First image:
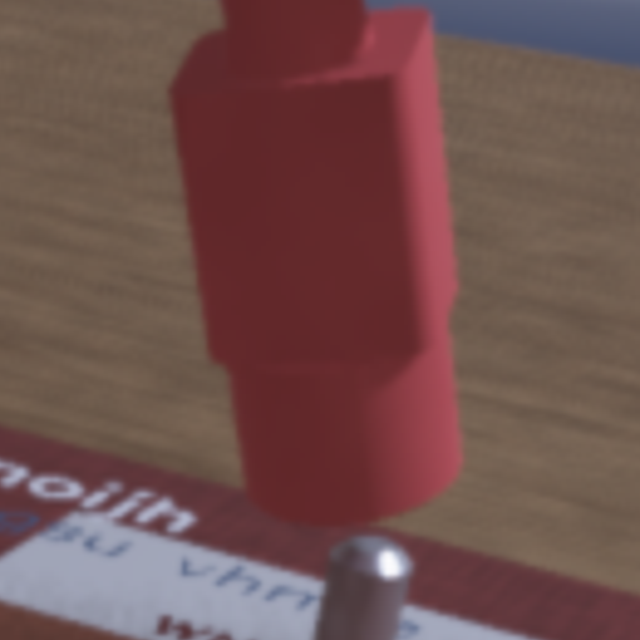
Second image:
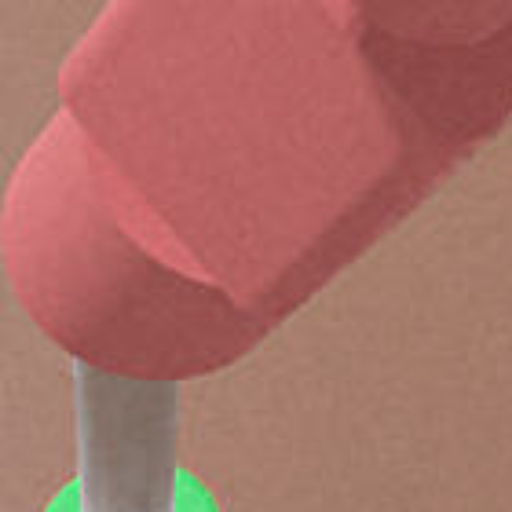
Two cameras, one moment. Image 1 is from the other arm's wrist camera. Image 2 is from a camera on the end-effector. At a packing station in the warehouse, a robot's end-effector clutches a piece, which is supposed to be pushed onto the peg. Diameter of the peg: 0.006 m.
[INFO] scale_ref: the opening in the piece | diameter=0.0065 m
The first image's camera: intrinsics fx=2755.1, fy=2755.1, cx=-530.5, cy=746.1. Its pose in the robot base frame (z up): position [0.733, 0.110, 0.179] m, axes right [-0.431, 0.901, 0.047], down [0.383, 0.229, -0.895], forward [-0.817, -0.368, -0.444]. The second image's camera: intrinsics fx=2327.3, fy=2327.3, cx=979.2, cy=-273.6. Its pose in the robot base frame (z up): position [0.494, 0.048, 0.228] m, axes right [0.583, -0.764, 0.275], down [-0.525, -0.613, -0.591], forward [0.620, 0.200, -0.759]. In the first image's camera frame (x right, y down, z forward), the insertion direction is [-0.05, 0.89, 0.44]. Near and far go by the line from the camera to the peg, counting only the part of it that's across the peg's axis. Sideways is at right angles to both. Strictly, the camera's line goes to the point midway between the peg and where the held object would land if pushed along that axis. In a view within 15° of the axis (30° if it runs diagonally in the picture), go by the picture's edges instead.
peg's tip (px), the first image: x=373, y=545
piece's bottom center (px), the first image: x=351, y=474
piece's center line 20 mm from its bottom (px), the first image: x=320, y=228
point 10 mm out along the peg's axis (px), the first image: x=400, y=417
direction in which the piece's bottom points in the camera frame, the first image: [0.27, 0.82, 0.50]
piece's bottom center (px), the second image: x=154, y=236
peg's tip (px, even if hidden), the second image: x=126, y=239
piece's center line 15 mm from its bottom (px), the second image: x=264, y=117
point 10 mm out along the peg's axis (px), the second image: x=126, y=155
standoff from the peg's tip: 5 mm
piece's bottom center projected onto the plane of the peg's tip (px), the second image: x=153, y=275
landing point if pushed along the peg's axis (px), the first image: x=339, y=536

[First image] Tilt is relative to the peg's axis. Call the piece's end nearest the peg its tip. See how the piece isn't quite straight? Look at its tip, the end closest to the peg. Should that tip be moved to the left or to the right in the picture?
Left

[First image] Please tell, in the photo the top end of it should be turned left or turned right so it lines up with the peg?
right

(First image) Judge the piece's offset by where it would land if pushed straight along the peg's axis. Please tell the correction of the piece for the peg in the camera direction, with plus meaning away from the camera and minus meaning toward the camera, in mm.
-1 mm

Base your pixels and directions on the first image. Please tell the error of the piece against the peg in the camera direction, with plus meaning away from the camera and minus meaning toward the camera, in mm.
+1 mm

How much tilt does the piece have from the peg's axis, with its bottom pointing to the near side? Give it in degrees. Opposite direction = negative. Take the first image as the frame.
-11.3
